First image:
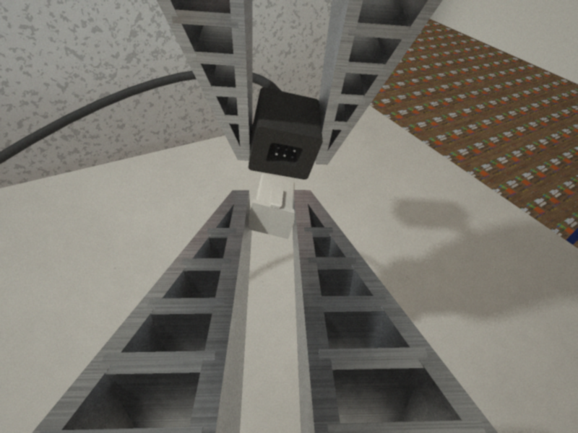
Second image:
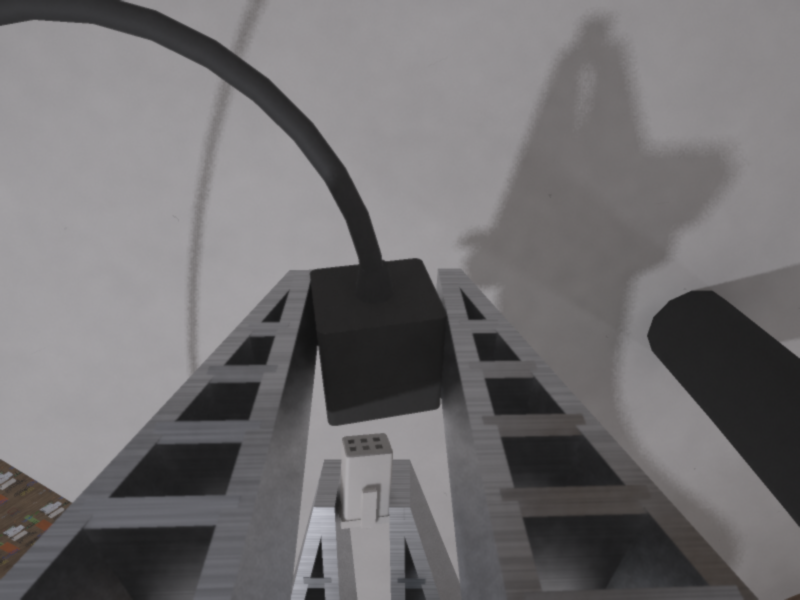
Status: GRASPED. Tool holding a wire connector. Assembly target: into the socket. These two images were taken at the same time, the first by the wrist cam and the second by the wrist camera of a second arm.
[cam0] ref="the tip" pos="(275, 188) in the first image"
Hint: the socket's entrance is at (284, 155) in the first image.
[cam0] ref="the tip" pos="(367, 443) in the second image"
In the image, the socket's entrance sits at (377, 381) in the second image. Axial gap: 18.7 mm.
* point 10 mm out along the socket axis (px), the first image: (284, 174)
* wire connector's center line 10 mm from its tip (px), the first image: (273, 204)
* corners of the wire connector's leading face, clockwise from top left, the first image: (262, 172), (295, 181), (288, 203), (256, 195)
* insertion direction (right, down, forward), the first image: [-0.01, -0.77, 0.64]
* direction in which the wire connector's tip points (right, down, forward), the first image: [0.03, -0.52, 0.85]
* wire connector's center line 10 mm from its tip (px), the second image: (365, 479)
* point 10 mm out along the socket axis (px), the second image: (378, 412)
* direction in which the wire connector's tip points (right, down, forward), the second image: [0.06, -0.95, -0.30]
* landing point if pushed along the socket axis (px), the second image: (364, 388)
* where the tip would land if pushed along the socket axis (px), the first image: (276, 150)

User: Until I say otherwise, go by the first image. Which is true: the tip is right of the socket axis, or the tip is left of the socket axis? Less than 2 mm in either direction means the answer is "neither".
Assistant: left

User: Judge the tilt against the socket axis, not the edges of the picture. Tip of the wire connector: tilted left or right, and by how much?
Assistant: Right by 3°

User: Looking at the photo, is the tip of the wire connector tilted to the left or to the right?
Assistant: To the right.

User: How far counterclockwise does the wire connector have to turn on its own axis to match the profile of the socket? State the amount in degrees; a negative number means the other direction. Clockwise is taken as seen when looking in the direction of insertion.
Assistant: 1

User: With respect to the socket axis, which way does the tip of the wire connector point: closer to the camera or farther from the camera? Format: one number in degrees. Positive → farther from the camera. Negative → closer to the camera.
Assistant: 18

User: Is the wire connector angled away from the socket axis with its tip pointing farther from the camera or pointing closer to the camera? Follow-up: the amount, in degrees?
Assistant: 18° farther

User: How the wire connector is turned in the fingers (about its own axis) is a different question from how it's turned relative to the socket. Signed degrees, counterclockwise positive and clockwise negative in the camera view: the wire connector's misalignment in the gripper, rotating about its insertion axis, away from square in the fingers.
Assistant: -15°

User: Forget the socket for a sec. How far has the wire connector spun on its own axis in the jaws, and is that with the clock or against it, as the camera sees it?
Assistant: 15 degrees with the clock

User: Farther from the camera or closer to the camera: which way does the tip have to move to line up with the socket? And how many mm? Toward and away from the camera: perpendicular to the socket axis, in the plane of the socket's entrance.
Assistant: 2.1 mm farther

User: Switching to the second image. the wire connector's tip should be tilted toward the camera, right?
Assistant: yes

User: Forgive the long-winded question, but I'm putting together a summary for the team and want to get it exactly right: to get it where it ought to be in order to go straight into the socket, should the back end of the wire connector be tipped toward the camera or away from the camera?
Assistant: Away
